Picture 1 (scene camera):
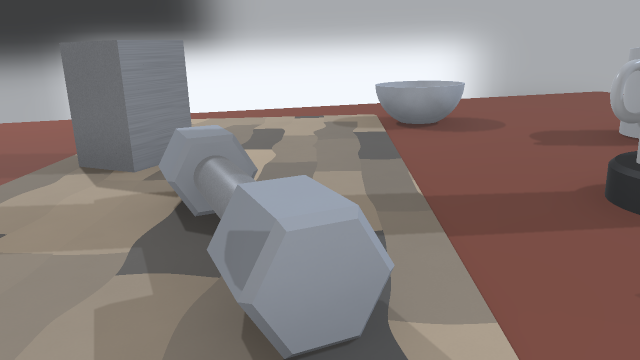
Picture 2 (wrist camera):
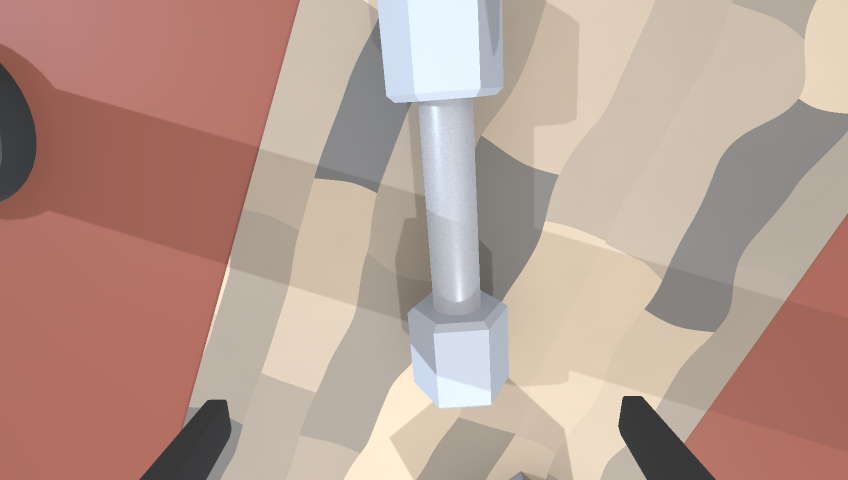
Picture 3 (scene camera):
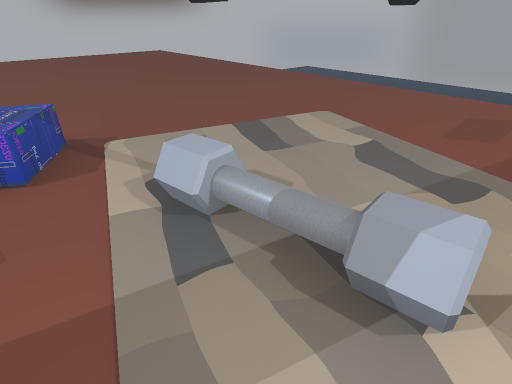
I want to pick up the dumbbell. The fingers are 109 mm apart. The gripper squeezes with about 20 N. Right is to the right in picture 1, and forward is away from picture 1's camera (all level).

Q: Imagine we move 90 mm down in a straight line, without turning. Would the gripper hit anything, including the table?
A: No
